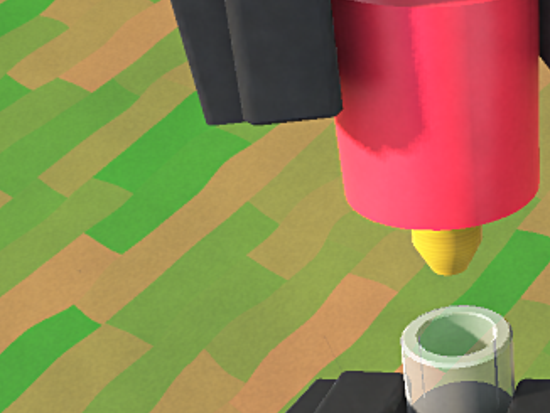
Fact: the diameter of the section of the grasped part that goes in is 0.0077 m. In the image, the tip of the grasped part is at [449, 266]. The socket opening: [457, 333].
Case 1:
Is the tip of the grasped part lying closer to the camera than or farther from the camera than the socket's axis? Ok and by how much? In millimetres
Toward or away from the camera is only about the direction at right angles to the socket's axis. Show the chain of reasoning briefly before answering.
Tip at [449, 266], socket at [457, 333]
Gap along the axis ≈ 8.1 mm
Pushed straight in, it lands at [454, 325]
Its miss has a component of 7.8 px farther from the camera
Scale that way ≈ 4.77 px/mm
Offset = 7.8 / 4.77 = 1.6 mm
=> 1.6 mm farther
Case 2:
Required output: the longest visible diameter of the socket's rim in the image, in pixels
77
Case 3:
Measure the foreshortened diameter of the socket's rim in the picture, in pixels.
42
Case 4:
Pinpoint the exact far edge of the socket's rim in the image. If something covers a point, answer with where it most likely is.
[455, 312]
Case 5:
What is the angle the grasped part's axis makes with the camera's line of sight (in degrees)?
59
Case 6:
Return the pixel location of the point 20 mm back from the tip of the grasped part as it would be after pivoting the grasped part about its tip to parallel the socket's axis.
[438, 104]
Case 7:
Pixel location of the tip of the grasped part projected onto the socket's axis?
[452, 273]
